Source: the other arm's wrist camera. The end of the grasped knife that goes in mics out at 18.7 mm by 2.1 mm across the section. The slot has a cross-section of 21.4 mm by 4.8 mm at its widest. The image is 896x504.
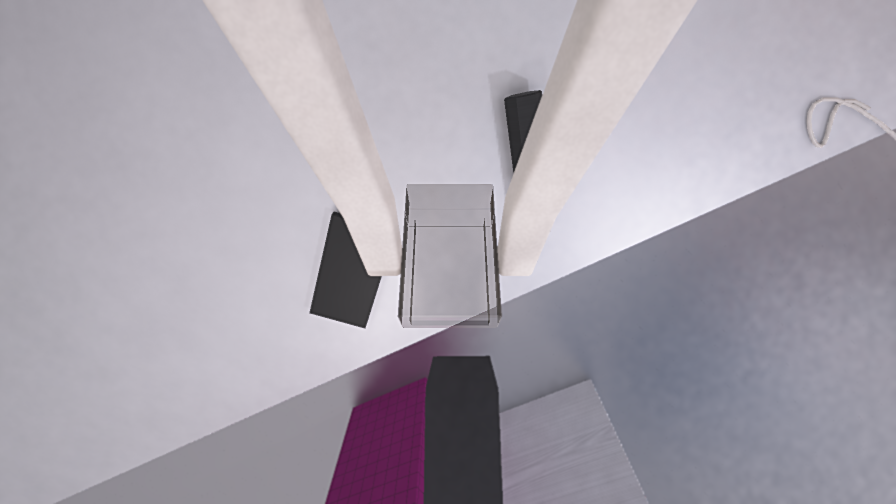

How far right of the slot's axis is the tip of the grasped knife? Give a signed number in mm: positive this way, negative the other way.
3.0
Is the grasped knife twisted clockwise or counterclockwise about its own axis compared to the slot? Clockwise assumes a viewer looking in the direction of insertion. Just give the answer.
Counterclockwise
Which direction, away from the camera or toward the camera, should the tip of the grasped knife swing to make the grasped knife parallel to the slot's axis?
Away
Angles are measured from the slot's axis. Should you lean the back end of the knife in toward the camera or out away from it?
toward
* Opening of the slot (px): [449, 323]
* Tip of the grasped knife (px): [461, 356]
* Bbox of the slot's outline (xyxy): [409, 320, 490, 325]
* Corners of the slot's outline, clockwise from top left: [409, 320], [490, 320], [488, 325], [411, 325]
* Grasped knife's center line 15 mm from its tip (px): [461, 418]
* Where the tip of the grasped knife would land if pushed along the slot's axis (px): [460, 323]
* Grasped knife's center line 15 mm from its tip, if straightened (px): [462, 418]
